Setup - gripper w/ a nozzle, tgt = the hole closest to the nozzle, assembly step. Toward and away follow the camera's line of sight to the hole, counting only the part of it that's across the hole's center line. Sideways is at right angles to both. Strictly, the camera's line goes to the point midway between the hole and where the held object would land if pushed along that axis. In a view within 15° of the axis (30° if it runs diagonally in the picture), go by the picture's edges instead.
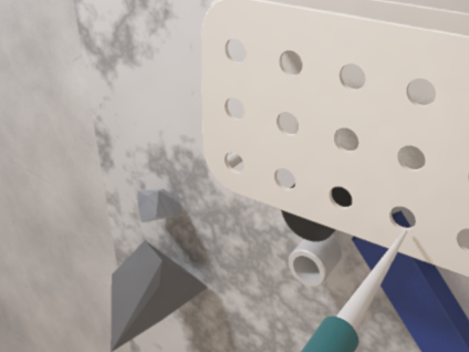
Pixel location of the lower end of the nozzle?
(405, 231)

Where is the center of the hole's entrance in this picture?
(402, 218)

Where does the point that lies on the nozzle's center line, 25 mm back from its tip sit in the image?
(377, 275)

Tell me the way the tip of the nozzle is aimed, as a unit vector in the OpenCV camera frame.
[0.50, -0.31, 0.81]

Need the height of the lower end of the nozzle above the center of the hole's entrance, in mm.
2 mm

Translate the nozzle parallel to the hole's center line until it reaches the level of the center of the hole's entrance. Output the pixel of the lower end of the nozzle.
(407, 228)

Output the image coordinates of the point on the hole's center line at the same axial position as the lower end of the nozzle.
(400, 221)

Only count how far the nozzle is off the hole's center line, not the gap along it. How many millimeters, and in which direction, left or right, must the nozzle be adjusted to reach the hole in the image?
3 mm, left

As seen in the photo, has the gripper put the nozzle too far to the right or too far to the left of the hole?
It has put it too far to the right.

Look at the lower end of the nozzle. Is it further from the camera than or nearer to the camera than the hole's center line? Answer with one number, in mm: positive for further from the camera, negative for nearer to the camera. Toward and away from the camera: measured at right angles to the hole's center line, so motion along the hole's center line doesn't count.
2
